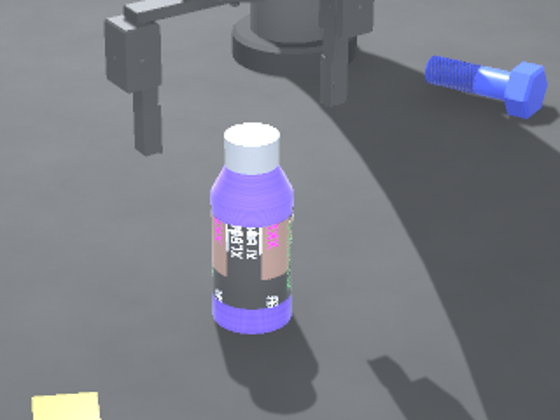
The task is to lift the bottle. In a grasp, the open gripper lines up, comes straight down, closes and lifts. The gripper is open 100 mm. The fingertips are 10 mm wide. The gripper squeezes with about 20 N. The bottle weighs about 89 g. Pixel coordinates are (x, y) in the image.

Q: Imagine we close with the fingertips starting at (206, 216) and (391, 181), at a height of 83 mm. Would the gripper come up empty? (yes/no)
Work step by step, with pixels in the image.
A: Way in: clear.
Between the pads: nothing. They close 14 mm to the side of it.
Answer: yes
